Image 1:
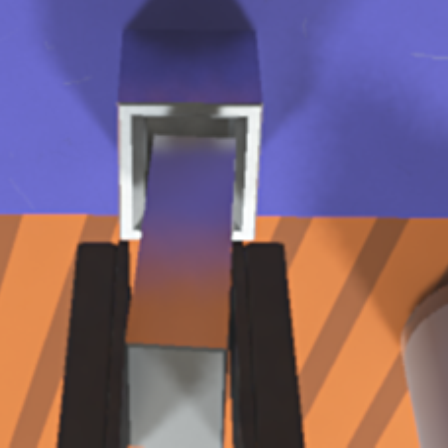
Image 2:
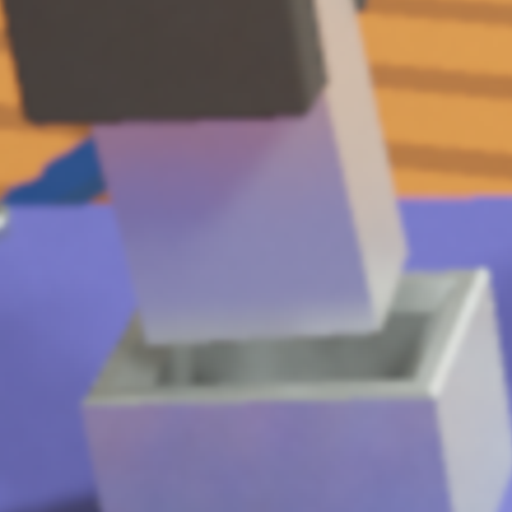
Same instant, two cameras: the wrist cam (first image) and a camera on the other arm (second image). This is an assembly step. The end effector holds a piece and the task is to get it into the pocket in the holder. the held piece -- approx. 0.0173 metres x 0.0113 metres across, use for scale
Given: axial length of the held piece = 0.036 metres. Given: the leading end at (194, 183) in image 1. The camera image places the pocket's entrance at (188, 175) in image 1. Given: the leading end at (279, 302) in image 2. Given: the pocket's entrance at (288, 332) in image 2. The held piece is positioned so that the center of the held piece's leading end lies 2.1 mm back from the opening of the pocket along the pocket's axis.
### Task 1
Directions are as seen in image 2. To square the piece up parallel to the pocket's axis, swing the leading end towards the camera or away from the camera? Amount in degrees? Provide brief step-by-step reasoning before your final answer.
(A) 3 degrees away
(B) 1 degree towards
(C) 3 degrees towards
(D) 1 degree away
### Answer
Leading end at (279, 302)
10 mm back along its center line: (252, 185)
If it were straight, that would be at (258, 180)
The difference has a component of 3.4 px towards the camera
At about 5.61 px/mm, that's 3.4 / 5.61 = 0.6 mm
Its back end leans asin(0.6 / 10) = 3° that way, so its leading end points away from the camera
Answer: C
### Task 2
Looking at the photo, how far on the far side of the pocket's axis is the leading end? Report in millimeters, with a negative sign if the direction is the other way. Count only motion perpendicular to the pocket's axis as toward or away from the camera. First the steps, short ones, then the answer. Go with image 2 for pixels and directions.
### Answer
Image 2: leading end at (279, 302), pocket at (288, 332)
Image 1: leading end at (194, 183), pocket at (188, 175)
Let g be the gap along the axis, d the offset away from image 2's camera, and s the offset to the right in image 2
s ≈ -0.2 mm
In image 2 it looks 2.3 mm out along the axis: 0.9 g + 0.44 d = 2.3
In image 1 it looks 0.9 mm across the axis (right is positive): 0.96 d + 0.27 s = 0.9
Solving: g = 2.1 mm, d = 1.0 mm
Answer: 1.0
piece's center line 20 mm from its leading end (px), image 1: (185, 294)
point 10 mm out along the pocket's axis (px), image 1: (189, 228)
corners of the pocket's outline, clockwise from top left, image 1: (143, 124), (235, 125), (231, 223), (143, 222)
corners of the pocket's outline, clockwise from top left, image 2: (184, 296), (430, 290), (395, 369), (142, 375)
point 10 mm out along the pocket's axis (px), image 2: (267, 211)
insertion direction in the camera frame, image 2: [0.04, 0.87, 0.50]
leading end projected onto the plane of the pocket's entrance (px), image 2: (284, 327)
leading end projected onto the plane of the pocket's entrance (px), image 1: (194, 172)
